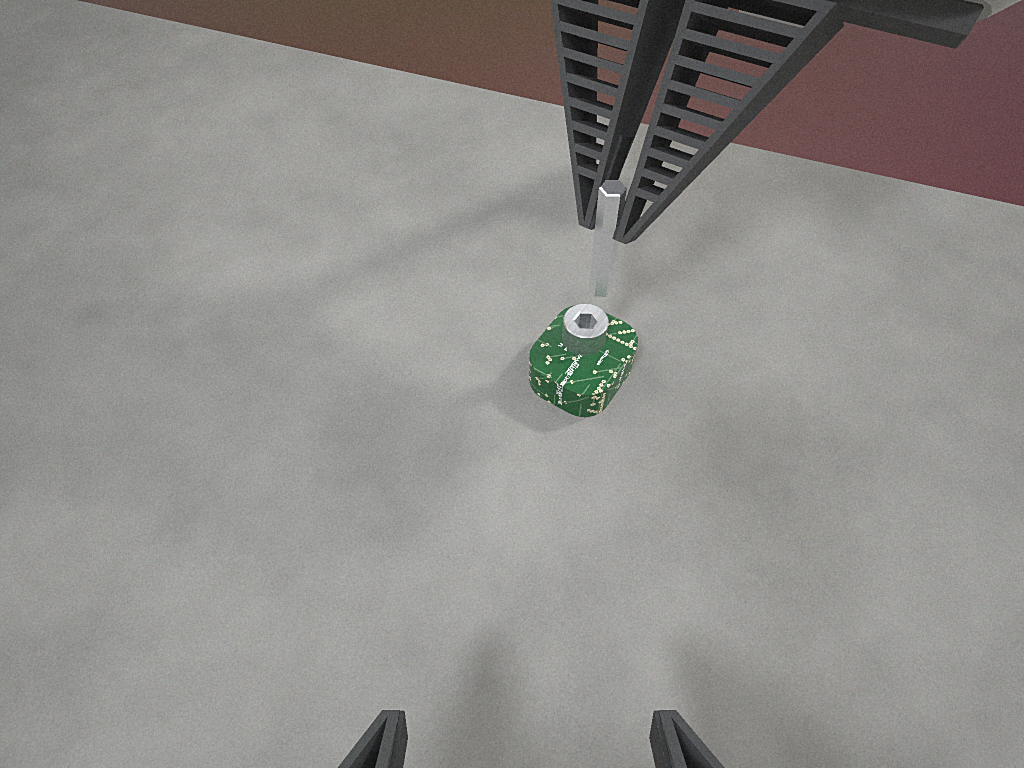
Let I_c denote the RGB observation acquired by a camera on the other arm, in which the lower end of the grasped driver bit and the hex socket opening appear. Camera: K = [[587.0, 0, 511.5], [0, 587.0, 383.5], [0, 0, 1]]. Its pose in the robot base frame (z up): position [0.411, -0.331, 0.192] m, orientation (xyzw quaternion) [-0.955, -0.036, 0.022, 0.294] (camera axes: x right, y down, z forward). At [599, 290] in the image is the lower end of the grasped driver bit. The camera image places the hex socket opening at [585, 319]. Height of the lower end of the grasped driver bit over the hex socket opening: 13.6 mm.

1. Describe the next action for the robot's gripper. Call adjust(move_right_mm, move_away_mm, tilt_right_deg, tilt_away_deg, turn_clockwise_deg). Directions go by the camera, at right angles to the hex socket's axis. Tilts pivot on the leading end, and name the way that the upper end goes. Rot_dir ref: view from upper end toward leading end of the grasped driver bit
adjust(-3.5, -2.7, 1, 2, 0)

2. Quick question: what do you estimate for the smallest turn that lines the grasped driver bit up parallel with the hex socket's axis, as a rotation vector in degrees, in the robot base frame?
[-2, 1, 0]

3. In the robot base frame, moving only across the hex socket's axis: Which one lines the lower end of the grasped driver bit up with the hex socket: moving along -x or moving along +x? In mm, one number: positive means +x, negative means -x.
-3.7

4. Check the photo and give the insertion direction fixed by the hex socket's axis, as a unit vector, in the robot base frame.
[0.00, 0.00, -1.00]

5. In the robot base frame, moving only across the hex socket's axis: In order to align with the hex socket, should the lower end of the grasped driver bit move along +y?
No

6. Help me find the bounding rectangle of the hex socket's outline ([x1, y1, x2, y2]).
[575, 312, 596, 327]

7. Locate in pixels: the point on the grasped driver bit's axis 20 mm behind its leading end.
[605, 248]

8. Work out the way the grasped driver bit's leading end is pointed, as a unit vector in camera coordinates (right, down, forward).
[0.04, 0.53, 0.85]

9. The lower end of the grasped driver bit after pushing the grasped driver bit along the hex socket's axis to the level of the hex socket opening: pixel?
[596, 315]

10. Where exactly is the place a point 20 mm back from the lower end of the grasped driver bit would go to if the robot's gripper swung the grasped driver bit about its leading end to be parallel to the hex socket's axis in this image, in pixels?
[606, 246]

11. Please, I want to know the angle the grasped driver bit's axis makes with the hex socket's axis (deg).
2
